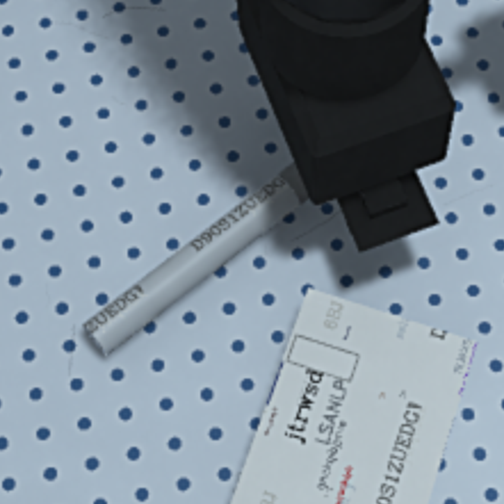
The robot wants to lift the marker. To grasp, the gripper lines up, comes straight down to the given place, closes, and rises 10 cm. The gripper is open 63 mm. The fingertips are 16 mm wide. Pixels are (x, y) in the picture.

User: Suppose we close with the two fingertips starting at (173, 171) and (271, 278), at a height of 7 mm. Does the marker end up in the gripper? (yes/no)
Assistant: yes
